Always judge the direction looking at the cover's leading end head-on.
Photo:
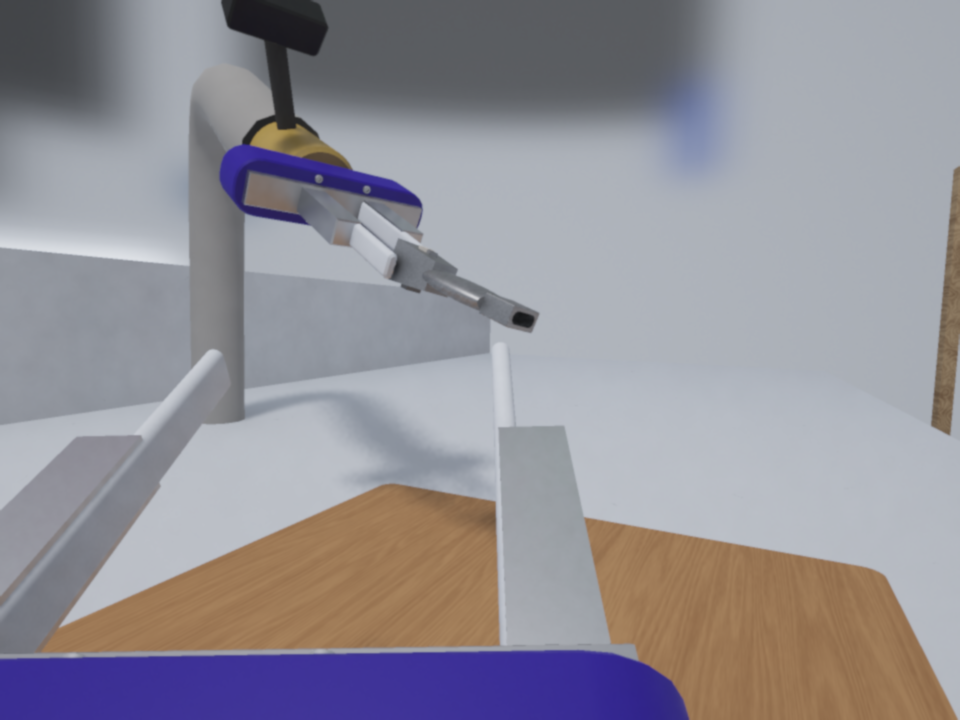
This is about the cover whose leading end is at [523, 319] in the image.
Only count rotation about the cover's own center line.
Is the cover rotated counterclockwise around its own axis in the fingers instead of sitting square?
No
